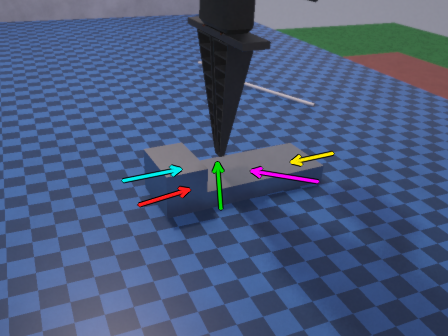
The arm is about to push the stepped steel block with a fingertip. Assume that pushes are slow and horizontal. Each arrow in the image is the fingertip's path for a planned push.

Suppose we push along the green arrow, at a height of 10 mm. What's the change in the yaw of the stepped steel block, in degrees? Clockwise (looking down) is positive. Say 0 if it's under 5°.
17
